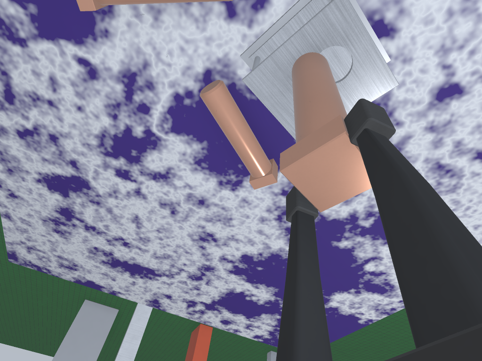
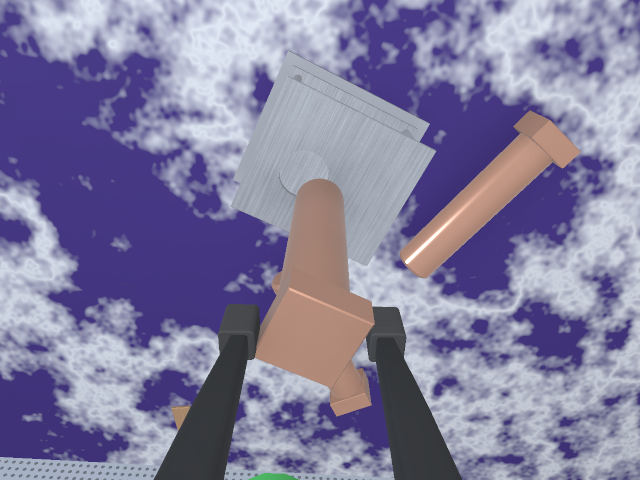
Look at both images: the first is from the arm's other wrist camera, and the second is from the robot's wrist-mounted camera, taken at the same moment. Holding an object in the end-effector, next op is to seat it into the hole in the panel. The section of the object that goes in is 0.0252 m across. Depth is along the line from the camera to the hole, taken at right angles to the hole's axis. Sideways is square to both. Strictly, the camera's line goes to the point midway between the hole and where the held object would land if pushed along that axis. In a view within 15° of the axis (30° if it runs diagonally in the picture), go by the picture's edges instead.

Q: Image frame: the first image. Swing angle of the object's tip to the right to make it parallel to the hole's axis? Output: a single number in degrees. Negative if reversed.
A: 1
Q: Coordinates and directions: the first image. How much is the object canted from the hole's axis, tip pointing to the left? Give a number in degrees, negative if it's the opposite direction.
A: 1
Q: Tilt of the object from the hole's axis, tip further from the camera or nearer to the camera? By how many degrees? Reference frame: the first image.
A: 1° further
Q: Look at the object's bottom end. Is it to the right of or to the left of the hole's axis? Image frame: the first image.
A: left
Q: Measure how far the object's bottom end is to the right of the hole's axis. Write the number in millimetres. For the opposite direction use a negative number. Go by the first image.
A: -15.1
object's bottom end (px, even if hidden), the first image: [310, 70]
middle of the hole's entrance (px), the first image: [332, 65]
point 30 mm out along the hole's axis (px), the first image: [338, 83]
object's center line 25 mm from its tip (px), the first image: [312, 84]
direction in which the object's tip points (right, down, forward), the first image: [0.11, -0.64, 0.76]
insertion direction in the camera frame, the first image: [0.12, -0.66, 0.75]
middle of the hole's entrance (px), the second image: [303, 174]
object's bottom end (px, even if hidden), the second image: [319, 200]
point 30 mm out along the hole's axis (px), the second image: [301, 195]
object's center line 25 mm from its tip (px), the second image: [318, 219]
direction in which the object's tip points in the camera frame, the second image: [0.02, -0.43, 0.90]
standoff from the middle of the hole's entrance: 2.5 mm
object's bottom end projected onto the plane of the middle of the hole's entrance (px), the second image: [319, 198]
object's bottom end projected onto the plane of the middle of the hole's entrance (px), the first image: [309, 69]
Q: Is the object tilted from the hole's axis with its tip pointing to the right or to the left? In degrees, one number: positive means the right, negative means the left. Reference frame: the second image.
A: 1
